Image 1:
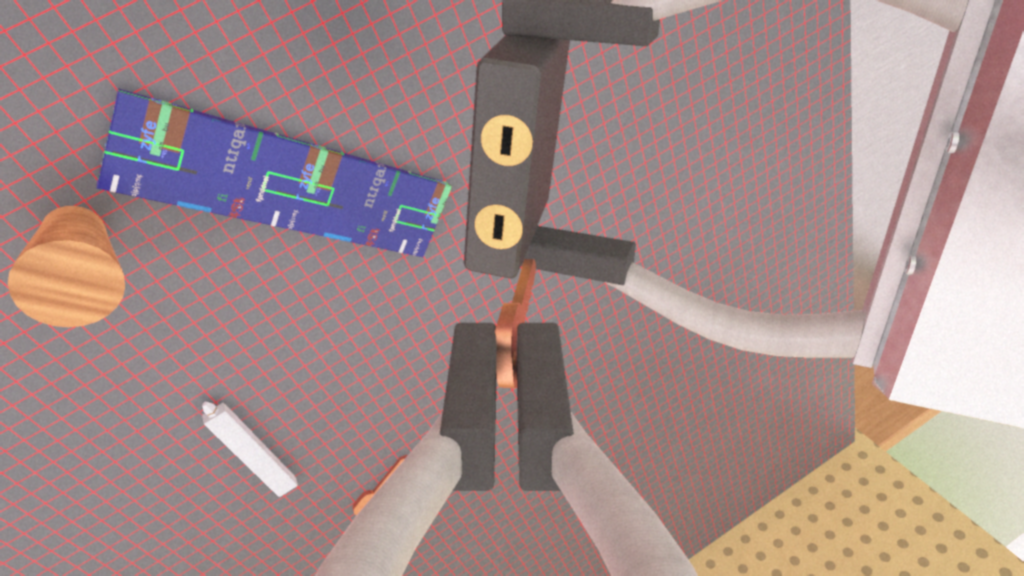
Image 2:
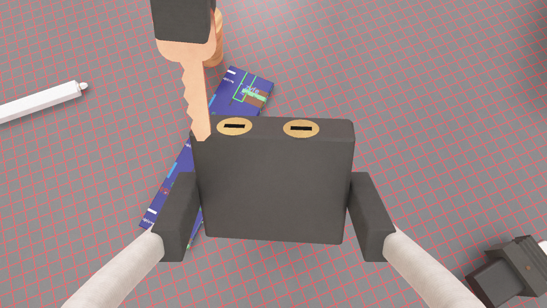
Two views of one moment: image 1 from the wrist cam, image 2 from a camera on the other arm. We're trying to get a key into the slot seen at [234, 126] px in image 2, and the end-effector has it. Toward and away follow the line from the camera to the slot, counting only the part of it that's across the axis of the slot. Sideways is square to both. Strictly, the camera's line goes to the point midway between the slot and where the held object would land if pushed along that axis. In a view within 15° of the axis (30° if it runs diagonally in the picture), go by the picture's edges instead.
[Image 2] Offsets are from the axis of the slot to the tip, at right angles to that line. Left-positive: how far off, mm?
13 mm
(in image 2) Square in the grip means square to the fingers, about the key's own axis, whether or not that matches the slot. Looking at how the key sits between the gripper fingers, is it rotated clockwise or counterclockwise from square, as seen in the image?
Counterclockwise
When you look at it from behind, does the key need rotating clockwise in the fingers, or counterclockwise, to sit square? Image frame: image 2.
clockwise
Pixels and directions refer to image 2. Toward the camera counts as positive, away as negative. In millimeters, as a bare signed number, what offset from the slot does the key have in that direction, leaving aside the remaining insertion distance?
8
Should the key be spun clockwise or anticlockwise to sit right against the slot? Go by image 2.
clockwise
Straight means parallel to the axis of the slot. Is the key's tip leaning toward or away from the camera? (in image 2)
It's leaning away from the camera.
